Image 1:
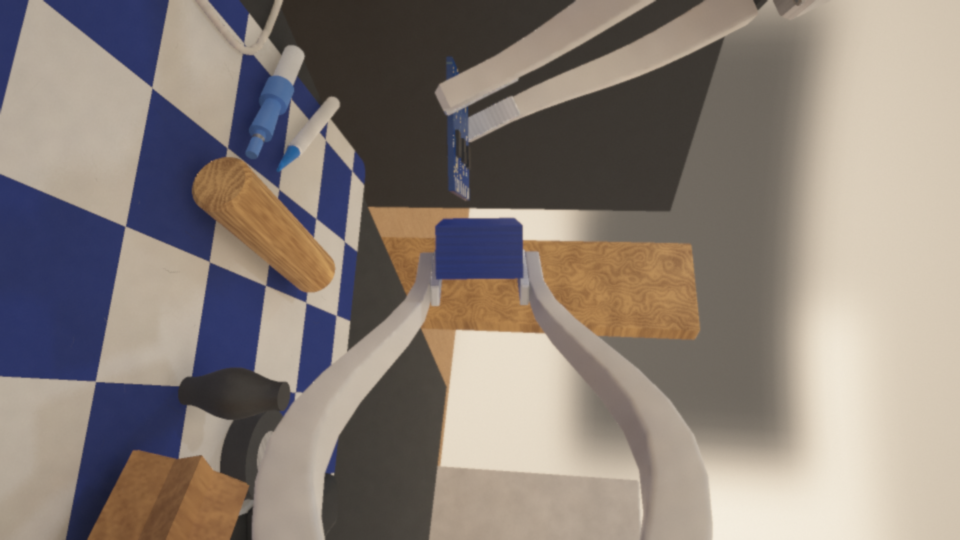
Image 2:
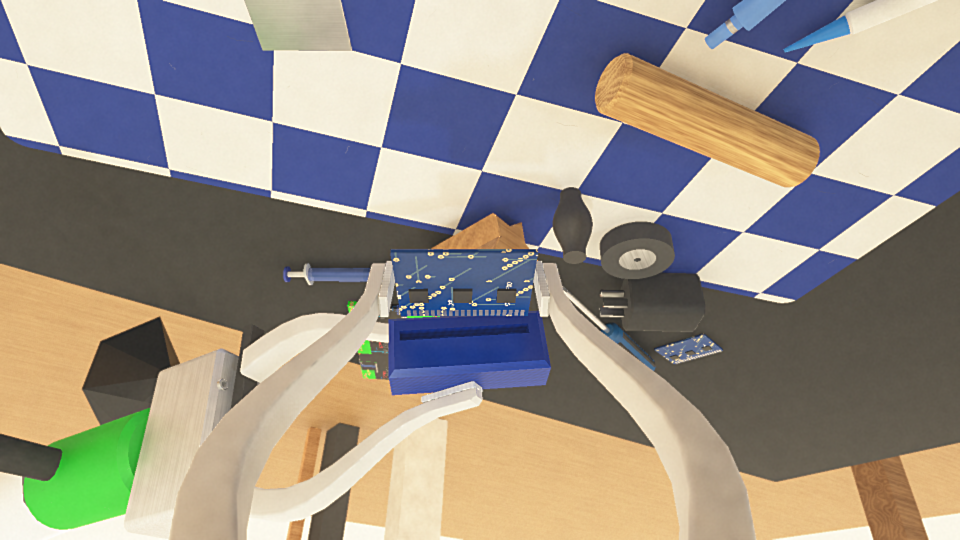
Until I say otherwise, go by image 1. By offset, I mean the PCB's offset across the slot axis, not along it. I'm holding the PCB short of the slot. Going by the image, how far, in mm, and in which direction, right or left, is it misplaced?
2 mm, left
